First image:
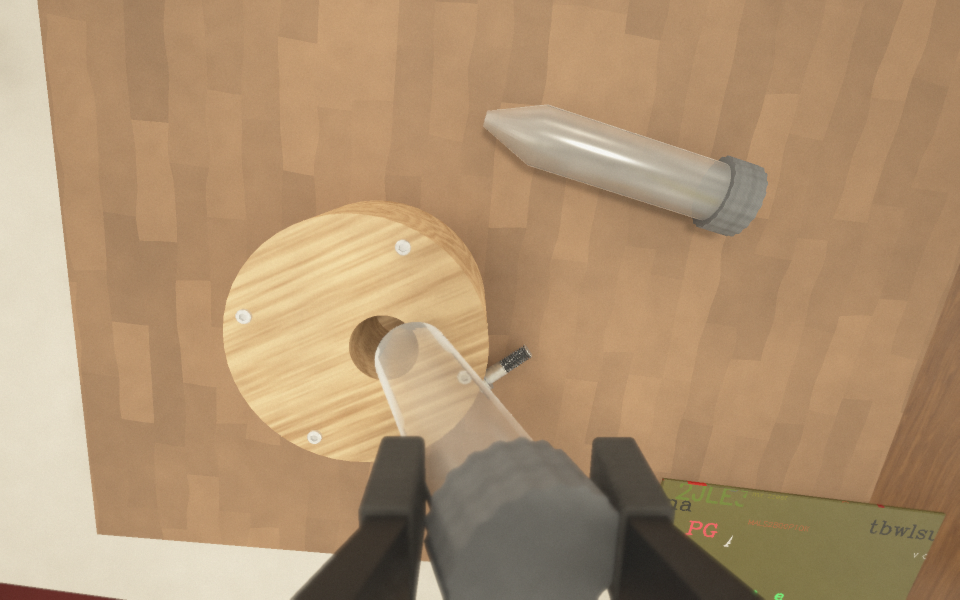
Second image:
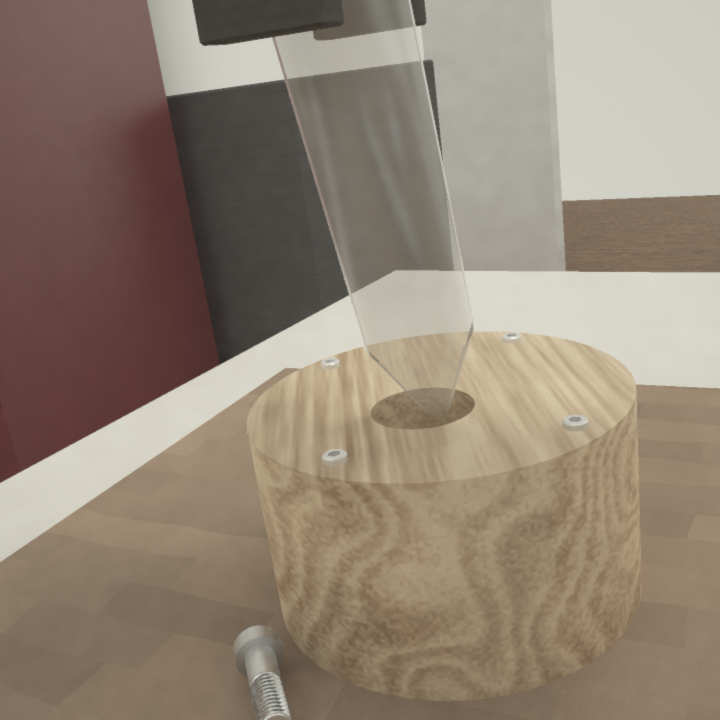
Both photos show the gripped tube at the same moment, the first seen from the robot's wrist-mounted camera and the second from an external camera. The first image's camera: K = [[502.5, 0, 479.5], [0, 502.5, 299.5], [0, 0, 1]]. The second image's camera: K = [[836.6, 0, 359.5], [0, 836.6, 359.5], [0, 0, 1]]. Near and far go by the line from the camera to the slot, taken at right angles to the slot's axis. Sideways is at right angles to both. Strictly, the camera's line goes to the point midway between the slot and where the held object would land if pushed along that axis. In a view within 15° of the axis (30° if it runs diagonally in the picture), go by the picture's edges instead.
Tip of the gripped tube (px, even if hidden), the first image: (400, 336)
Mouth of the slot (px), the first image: (383, 348)
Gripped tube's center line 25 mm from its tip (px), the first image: (414, 360)
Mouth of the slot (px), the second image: (422, 407)
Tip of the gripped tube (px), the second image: (437, 406)
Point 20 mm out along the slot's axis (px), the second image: (413, 334)
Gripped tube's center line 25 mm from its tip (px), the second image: (417, 326)
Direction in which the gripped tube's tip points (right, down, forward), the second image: [0.24, 0.77, 0.59]
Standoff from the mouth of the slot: 0.0034 m
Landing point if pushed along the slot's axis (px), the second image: (438, 419)
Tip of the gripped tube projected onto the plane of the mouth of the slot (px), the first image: (401, 333)

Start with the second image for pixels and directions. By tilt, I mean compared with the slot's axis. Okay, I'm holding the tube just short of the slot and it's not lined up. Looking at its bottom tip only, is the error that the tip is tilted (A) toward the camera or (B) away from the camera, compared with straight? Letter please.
B

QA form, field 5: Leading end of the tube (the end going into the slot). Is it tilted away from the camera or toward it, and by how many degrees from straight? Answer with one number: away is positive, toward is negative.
18°

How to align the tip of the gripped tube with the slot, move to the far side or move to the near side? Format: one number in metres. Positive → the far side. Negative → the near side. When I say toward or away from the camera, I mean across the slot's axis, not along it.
+0.0087

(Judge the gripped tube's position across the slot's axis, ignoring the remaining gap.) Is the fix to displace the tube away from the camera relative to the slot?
Yes

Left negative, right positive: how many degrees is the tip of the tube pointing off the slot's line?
6°

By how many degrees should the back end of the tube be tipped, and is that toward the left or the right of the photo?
6°, toward the right.

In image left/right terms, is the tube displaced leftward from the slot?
No

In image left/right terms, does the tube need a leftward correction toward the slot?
Yes

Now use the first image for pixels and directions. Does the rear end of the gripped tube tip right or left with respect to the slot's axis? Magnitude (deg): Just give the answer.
17° right

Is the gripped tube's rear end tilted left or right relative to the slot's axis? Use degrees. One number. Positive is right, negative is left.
+17
